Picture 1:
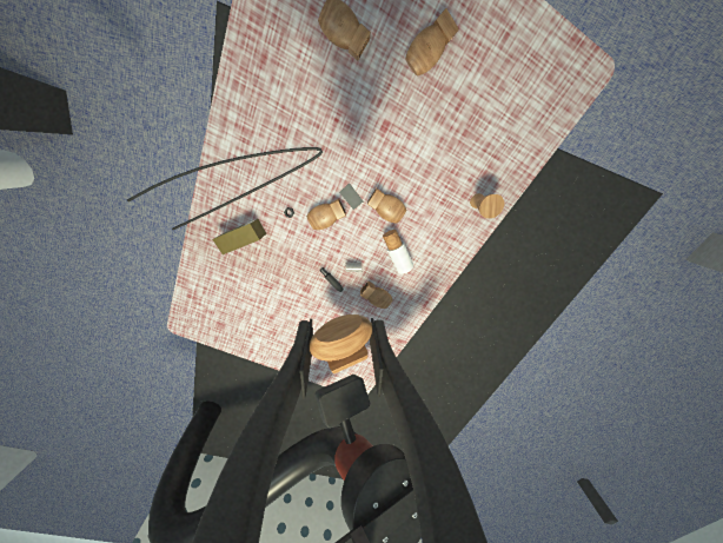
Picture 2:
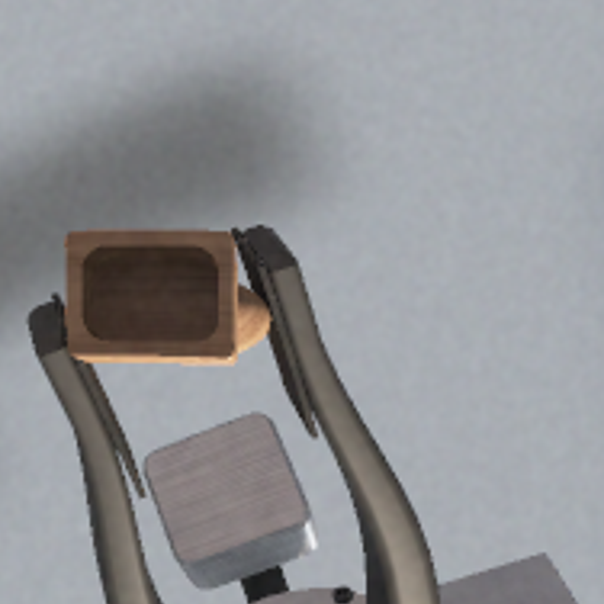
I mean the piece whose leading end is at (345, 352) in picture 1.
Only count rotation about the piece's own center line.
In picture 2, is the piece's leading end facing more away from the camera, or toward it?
toward
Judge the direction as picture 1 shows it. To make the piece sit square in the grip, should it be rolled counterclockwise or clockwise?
clockwise
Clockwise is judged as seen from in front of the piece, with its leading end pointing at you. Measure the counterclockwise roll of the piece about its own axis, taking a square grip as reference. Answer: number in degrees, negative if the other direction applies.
-22
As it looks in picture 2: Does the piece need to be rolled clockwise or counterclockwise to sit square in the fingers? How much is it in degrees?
22° counterclockwise
